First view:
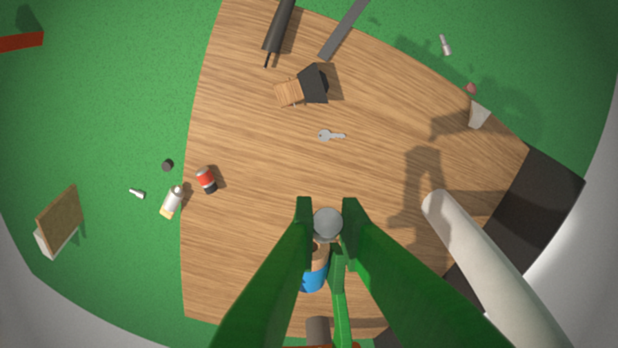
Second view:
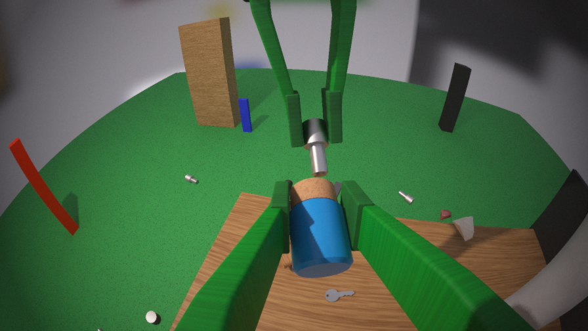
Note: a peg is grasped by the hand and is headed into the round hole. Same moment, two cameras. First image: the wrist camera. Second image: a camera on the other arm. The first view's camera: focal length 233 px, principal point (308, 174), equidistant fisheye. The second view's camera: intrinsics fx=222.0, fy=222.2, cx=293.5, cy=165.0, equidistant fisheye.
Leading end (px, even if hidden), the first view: (321, 236)
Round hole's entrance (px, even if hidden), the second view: (312, 191)
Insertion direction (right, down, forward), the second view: [0.07, 0.73, -0.68]
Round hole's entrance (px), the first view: (310, 245)
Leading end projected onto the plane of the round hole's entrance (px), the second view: (322, 189)
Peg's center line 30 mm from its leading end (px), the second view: (314, 130)
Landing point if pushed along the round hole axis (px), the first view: (319, 246)
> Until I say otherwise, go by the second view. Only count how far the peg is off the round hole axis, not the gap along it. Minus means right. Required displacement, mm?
6.3 mm
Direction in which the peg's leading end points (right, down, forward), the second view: [0.09, 0.96, -0.27]
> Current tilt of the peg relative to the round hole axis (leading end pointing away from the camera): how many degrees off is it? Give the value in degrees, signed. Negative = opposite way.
27
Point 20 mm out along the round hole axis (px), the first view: (312, 225)
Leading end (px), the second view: (320, 175)
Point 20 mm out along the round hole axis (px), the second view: (308, 166)
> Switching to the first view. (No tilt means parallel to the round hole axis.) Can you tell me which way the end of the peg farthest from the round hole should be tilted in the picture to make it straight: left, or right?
Left
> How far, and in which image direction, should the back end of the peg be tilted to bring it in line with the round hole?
3° to the left
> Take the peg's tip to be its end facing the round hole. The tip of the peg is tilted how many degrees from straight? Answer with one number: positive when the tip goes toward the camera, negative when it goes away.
-27°
